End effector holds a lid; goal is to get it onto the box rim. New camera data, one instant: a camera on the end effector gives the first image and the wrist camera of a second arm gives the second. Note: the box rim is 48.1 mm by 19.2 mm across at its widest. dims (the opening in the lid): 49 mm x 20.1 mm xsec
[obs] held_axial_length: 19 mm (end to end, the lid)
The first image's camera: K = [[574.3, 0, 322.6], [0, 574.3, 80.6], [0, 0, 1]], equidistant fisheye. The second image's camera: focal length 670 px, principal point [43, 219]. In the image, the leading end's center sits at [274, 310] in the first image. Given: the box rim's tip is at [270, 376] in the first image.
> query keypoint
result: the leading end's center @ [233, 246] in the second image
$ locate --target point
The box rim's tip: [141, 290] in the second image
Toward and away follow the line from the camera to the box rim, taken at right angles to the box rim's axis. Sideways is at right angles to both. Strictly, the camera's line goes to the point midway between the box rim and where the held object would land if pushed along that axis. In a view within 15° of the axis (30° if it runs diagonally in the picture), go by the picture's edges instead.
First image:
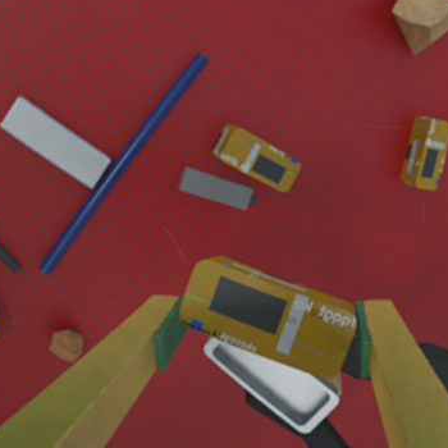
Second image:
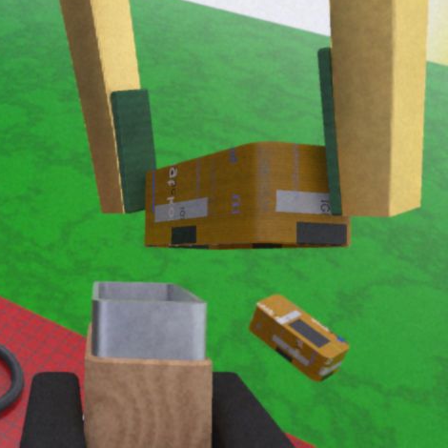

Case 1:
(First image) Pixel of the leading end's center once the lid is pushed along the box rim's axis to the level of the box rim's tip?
[277, 305]
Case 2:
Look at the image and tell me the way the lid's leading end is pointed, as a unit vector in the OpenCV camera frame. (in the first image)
[0.05, 0.24, 0.97]
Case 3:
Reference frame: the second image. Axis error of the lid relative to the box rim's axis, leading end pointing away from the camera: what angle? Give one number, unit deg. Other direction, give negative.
-2.6
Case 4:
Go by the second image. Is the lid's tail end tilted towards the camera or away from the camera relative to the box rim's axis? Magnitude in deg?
away, 2.6°
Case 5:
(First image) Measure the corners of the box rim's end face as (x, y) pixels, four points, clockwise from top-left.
[235, 312], [341, 399], [305, 435], [201, 350]
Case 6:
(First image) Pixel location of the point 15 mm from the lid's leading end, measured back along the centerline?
[267, 318]
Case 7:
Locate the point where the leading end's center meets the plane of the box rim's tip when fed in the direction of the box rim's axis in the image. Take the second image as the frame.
[233, 287]
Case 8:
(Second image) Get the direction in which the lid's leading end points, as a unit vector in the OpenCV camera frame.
[-0.03, 1.00, -0.07]
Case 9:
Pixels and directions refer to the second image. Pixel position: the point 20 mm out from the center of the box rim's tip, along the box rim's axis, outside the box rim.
[142, 190]
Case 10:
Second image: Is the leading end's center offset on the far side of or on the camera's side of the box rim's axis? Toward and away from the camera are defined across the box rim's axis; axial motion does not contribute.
far side
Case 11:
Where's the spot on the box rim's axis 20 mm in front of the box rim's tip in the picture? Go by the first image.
[263, 394]
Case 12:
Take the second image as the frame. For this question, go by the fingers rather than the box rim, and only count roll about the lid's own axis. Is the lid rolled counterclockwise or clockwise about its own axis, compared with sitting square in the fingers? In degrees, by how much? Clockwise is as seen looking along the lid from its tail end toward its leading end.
clockwise, 19.5°
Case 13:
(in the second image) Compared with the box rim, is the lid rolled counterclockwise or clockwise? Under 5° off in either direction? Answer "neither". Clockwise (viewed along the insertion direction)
counterclockwise
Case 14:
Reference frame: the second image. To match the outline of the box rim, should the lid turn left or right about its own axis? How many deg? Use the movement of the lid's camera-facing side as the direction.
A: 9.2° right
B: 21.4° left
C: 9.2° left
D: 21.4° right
B
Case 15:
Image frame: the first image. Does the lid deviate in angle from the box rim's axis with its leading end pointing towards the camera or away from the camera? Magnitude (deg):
away, 1.2°
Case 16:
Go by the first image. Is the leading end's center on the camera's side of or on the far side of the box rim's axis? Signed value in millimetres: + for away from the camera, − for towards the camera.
-25
